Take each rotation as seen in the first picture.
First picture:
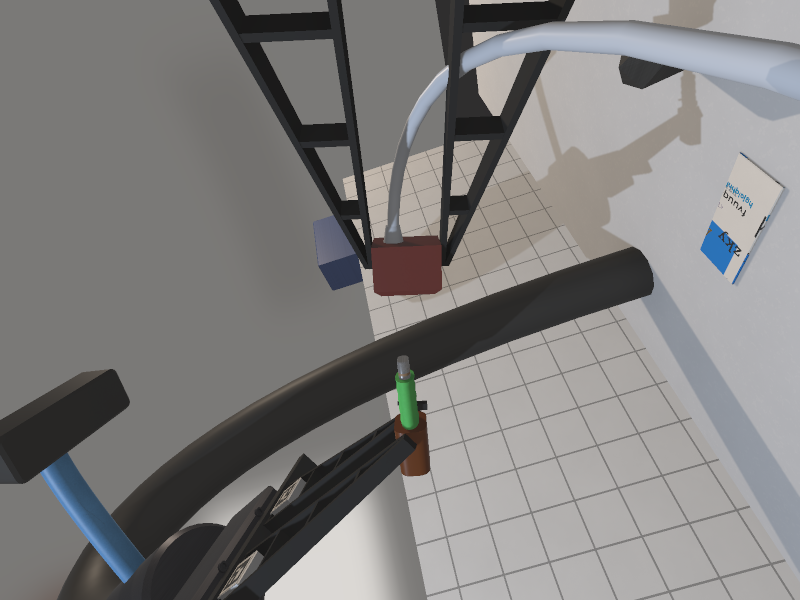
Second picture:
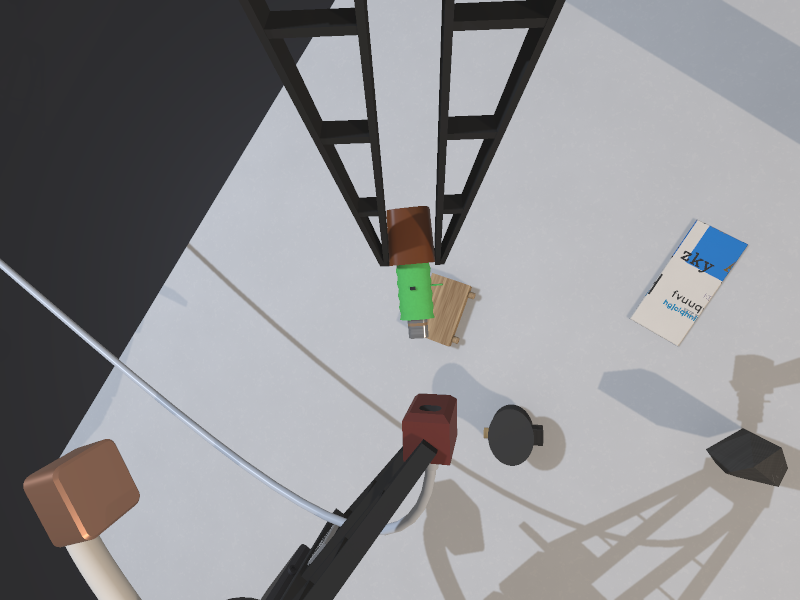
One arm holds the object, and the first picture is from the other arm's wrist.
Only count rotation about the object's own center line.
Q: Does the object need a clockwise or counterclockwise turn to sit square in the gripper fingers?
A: Clockwise

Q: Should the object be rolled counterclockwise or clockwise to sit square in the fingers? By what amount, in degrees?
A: Clockwise, 10°

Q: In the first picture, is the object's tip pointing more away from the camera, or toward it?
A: Toward
